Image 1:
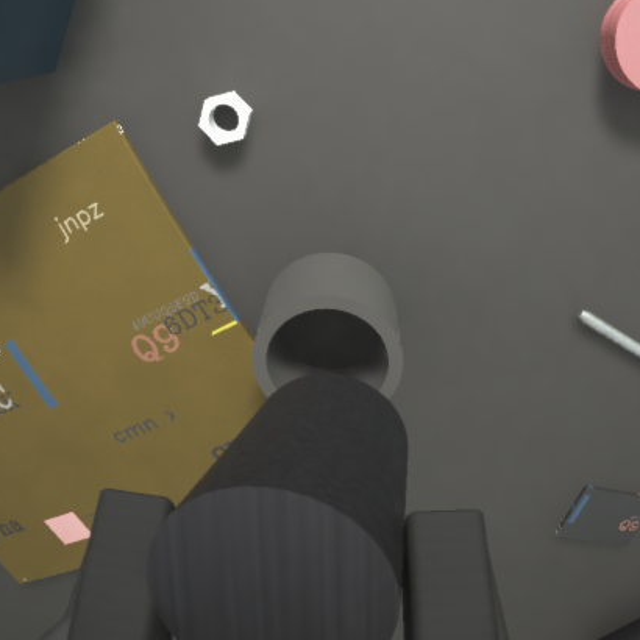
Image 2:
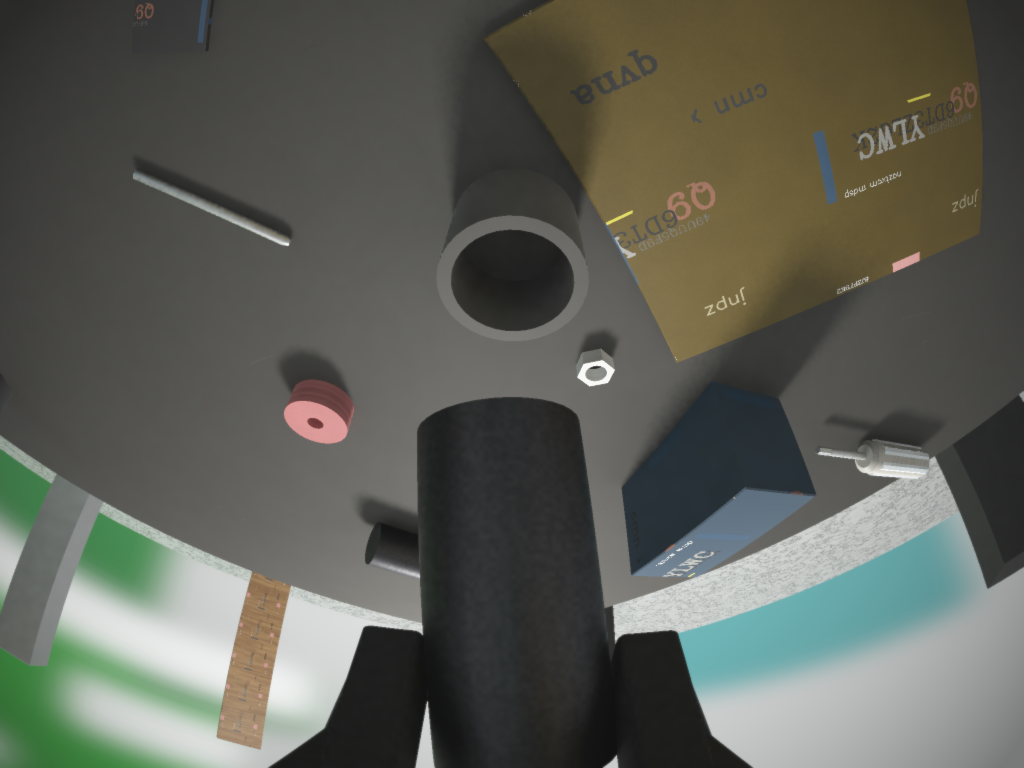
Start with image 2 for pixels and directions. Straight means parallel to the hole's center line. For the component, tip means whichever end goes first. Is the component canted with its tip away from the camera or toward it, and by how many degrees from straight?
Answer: Tip toward the camera, 15°
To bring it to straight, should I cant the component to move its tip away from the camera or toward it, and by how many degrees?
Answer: Tip away from the camera, 15°
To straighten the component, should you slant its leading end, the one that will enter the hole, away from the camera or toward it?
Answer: away
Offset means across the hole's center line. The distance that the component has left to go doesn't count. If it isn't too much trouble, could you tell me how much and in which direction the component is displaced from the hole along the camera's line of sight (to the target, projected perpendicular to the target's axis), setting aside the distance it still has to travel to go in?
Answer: 4 mm away from the camera
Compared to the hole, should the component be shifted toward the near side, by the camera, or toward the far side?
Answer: Toward the near side, 4 mm.
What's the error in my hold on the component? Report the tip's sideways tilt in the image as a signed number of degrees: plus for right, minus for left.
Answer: -7°
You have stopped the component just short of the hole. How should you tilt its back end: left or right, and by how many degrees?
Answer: Left, 7°
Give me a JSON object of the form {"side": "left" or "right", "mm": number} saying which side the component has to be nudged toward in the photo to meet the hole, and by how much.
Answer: {"side": "right", "mm": 1}
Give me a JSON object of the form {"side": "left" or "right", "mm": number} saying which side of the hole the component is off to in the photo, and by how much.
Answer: {"side": "left", "mm": 1}
